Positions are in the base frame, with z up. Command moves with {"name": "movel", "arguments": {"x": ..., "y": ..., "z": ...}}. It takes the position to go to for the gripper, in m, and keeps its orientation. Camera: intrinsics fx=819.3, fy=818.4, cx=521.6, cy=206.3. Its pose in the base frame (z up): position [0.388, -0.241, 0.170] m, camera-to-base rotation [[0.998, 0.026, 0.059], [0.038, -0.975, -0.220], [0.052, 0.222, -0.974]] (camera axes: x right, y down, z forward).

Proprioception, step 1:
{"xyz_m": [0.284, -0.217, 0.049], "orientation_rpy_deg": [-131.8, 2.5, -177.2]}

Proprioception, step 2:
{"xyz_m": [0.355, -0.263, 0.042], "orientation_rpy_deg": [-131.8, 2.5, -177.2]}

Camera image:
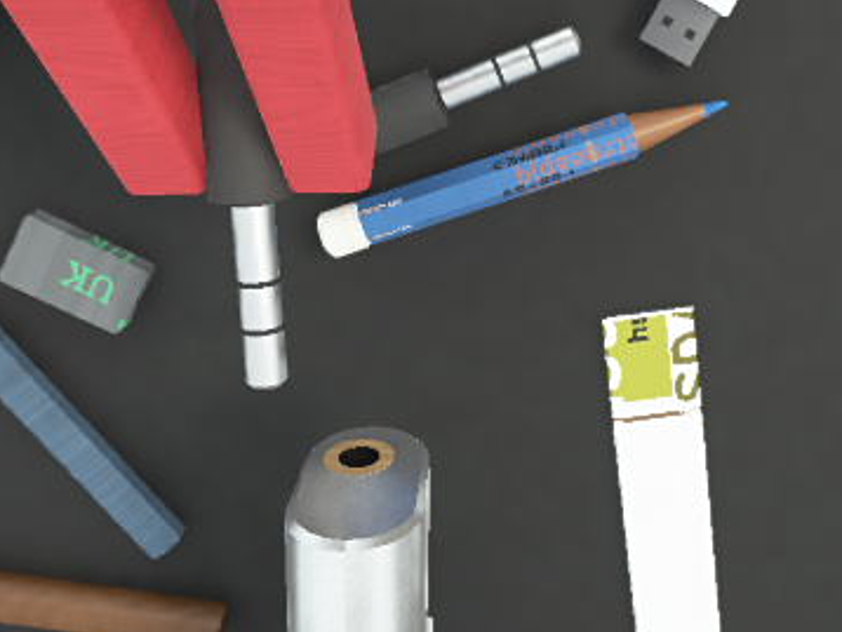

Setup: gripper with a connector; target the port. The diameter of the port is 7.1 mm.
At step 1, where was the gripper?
[0.284, -0.217, 0.049]
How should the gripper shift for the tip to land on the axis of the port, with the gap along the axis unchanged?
{"name": "movel", "arguments": {"x": 0.368, "y": -0.263, "z": 0.035}}
